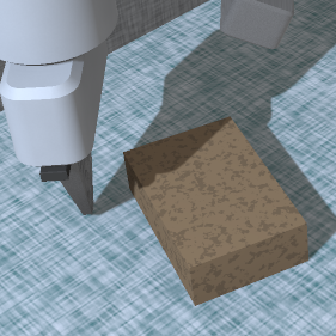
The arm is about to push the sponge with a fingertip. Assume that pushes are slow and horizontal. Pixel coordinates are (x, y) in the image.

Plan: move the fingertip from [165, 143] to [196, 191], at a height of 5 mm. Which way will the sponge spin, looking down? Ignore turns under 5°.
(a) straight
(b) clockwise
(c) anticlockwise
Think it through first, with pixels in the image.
In the image, it goes mostly down.
The center of mass is at [213, 205]. Projected to the push's height, it's at [215, 216].
The push's line passes through the center of mass.
Pushing down, through the center of mass, slides it with almost no turn.
Answer: a
